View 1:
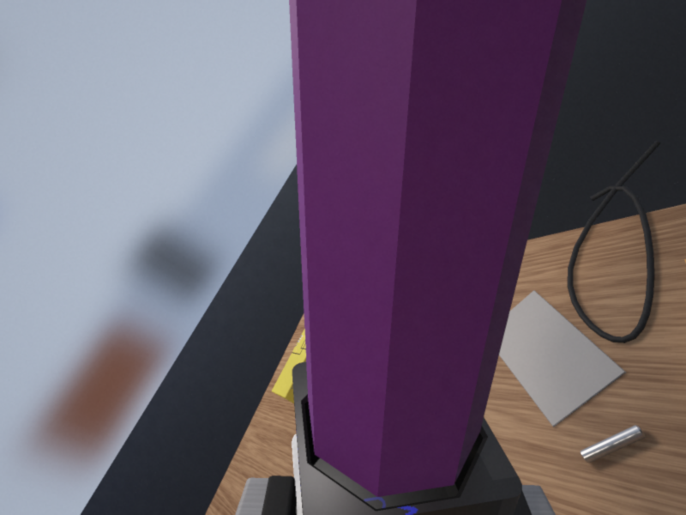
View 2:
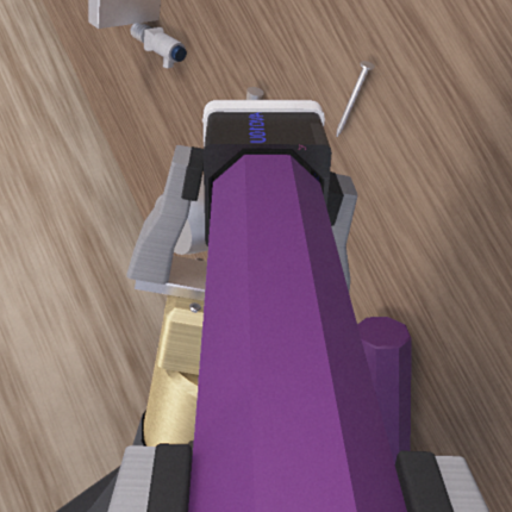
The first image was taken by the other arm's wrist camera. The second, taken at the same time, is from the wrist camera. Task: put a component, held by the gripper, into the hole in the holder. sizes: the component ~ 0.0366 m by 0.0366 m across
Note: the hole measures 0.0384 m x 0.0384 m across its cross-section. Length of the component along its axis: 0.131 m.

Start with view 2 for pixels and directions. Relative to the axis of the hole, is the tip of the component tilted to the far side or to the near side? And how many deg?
0 deg
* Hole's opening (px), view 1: [390, 417]
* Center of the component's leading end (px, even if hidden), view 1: [390, 417]
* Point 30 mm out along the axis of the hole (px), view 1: [399, 312]
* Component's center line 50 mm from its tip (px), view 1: [407, 216]
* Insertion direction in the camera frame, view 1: [0.00, 0.88, 0.47]
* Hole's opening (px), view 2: [265, 199]
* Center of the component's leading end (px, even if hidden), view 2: [265, 199]
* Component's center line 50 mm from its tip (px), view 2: [273, 295]
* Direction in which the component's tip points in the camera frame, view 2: [0.05, -0.46, 0.89]
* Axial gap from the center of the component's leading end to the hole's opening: 0.1 mm
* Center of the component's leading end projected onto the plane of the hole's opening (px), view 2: [265, 199]
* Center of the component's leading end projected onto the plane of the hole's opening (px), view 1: [390, 417]
